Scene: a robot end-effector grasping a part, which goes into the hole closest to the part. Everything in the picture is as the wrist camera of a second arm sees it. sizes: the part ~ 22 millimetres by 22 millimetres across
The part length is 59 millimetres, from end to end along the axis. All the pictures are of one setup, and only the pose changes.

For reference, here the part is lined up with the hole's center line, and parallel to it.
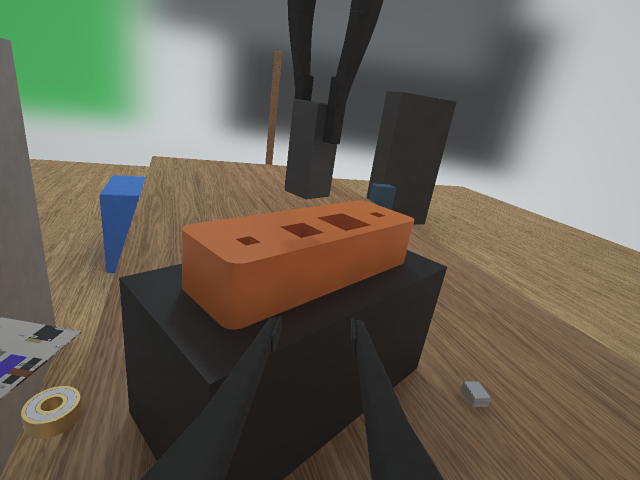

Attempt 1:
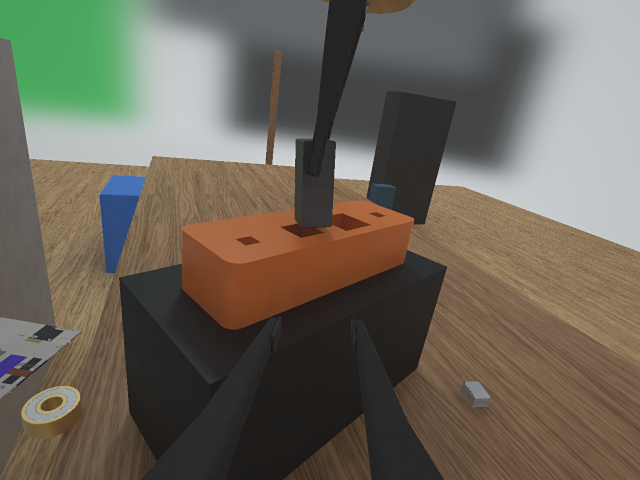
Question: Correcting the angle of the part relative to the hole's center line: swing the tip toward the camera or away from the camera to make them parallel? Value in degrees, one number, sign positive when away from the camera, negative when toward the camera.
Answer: 2

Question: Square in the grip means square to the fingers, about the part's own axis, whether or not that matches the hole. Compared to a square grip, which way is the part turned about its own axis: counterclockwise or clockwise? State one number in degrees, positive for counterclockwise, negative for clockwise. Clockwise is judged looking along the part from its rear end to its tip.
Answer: 21

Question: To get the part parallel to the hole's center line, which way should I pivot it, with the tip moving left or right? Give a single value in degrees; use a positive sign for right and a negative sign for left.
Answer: -6

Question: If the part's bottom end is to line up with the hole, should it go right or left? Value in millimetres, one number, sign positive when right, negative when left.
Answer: -6.8
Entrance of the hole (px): (302, 229)

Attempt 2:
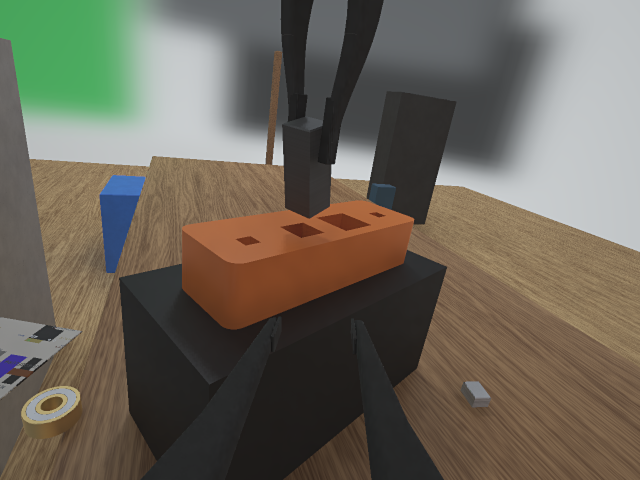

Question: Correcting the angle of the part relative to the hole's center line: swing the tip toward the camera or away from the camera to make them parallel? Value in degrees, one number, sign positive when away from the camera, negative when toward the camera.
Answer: -13

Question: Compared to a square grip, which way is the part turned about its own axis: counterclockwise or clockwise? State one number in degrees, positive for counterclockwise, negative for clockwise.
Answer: 6

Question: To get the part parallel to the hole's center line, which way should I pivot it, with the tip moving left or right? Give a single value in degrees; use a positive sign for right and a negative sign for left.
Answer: -6

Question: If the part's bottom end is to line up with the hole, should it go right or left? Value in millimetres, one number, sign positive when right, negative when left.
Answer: -1.9
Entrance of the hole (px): (302, 229)

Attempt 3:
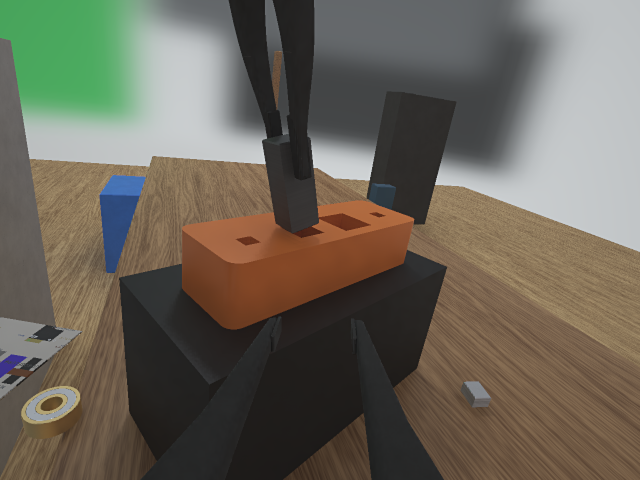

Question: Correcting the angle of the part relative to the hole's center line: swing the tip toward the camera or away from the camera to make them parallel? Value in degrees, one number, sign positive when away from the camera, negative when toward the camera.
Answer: -7

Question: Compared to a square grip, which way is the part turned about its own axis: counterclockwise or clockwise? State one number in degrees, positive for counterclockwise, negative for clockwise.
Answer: 1

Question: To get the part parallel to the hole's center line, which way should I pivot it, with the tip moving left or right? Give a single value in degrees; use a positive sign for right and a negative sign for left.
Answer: -13

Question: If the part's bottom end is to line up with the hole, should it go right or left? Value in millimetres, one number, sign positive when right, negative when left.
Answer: 3.9
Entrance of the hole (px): (302, 229)

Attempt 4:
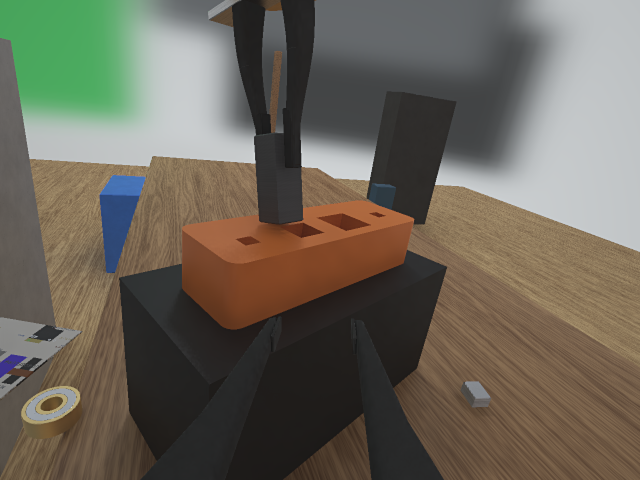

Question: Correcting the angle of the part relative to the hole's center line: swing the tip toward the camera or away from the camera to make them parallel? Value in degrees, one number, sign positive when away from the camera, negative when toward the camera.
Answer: 11

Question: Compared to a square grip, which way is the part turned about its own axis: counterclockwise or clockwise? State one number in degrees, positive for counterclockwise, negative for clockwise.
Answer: 0

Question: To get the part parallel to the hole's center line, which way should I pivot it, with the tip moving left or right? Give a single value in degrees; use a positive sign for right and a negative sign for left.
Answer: -9

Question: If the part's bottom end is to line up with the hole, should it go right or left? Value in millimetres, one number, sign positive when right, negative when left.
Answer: 15.3
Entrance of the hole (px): (302, 229)

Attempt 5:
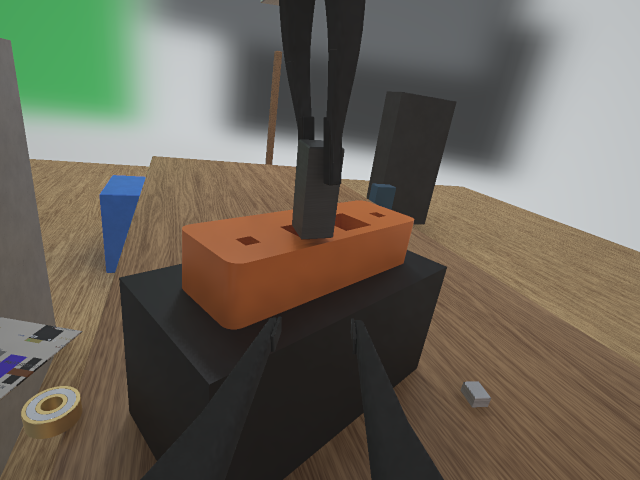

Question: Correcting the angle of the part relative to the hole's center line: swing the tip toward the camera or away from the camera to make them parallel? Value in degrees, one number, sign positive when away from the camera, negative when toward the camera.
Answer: -5

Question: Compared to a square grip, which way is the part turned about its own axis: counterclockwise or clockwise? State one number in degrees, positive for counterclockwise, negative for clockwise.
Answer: -9

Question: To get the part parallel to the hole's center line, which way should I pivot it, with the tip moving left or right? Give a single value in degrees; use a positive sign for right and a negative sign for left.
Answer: -2

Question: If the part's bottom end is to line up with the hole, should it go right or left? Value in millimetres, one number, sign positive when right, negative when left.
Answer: -6.8
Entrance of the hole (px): (302, 229)
